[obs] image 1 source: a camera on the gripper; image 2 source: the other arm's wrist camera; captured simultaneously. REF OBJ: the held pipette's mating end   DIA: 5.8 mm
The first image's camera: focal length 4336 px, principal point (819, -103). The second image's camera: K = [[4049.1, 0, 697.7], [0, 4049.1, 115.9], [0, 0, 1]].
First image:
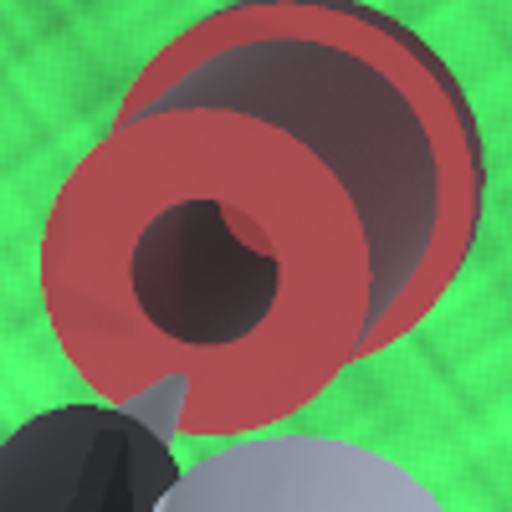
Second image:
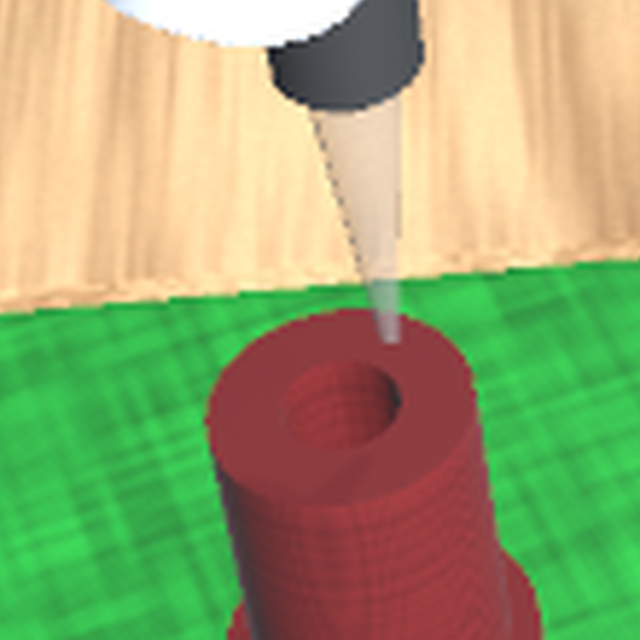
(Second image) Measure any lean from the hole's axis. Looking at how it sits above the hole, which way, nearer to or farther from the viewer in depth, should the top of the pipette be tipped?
Toward the viewer
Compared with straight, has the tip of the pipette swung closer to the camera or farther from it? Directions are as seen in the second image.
closer
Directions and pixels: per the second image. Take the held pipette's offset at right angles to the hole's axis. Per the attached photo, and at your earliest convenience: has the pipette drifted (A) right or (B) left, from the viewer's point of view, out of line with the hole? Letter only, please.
A
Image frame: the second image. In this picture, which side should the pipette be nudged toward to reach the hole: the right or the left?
It should be nudged toward the left.
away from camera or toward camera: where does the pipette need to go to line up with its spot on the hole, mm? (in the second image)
away from camera, 1.8 mm
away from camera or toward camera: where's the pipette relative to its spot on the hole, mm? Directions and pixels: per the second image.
toward camera, 1.8 mm
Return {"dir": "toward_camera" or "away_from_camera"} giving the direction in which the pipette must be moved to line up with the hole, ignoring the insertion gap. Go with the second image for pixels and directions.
{"dir": "away_from_camera"}
